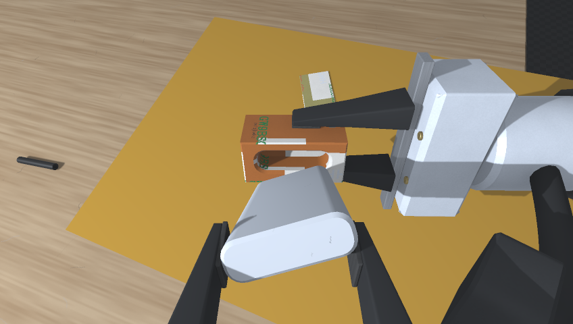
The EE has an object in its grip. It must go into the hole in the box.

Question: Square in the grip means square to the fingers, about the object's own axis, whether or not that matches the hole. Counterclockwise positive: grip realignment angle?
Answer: -16°
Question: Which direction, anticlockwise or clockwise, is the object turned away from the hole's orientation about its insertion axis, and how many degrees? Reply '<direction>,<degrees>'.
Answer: anticlockwise,17
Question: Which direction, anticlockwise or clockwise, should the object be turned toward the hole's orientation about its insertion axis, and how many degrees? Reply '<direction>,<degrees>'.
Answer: clockwise,17
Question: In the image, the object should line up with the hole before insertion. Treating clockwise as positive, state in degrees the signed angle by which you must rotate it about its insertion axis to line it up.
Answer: +17°
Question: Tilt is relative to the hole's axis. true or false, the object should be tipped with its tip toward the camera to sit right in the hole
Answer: true
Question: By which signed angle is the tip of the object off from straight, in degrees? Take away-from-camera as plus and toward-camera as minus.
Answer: +32°
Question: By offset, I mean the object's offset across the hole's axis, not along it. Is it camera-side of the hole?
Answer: No.
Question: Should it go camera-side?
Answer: Yes.
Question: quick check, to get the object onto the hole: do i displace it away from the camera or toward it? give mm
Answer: toward the camera, 3.0 mm
